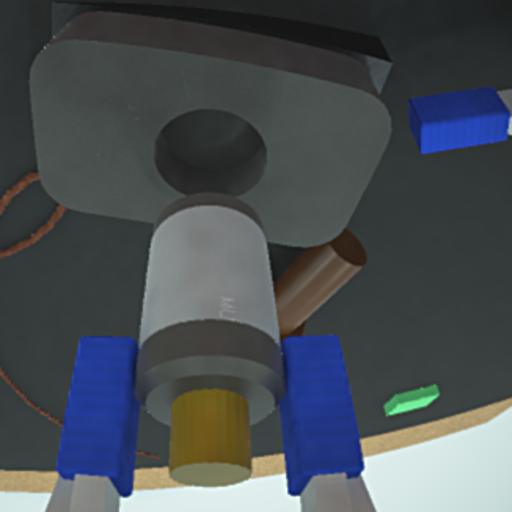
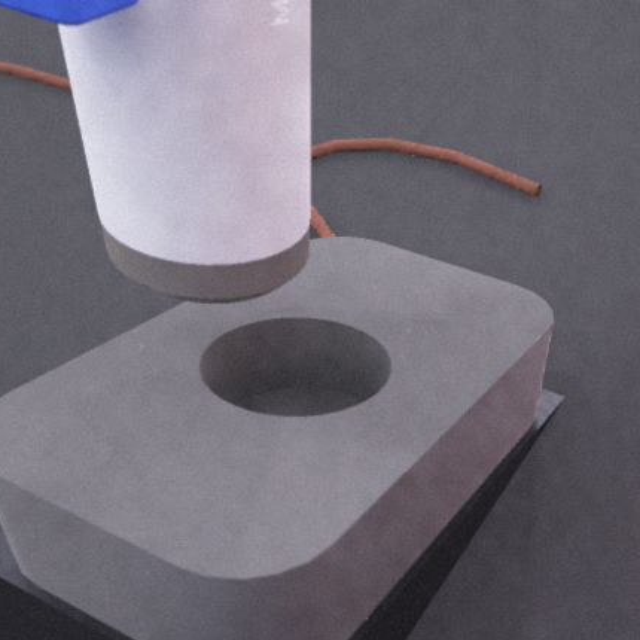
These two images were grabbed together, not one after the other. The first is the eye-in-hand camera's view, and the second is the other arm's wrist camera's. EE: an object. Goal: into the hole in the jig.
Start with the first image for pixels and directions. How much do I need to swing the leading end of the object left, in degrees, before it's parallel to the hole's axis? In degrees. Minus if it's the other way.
-4

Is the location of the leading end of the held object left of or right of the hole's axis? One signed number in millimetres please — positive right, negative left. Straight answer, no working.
1.4

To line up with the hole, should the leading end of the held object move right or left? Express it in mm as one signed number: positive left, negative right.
1.4

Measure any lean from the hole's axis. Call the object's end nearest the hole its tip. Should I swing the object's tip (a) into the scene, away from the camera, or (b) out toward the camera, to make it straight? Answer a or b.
b

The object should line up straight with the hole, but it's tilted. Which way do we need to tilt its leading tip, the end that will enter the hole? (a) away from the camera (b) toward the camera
b

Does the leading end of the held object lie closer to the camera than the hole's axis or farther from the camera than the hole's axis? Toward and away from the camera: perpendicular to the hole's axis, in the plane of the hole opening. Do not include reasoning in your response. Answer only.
farther

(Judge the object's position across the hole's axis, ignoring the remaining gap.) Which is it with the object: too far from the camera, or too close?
Too far from the camera, 11.2 mm.

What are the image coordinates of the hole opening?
(210, 158)

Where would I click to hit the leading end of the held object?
(208, 232)

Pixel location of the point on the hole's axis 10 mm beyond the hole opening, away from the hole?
(207, 186)

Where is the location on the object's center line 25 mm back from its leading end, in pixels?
(209, 319)

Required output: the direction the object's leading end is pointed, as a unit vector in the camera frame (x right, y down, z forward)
[0.00, -0.68, 0.73]

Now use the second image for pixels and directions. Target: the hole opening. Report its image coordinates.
(297, 362)

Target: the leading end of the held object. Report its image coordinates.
(212, 258)

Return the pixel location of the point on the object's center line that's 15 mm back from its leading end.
(200, 140)

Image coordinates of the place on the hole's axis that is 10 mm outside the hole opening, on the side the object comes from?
(293, 295)

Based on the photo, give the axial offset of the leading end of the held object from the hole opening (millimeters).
12.7

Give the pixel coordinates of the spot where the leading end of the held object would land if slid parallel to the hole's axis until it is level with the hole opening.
(224, 345)

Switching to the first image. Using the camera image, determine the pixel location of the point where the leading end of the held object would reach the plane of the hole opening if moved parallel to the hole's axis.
(212, 195)

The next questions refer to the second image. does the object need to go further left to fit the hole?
no
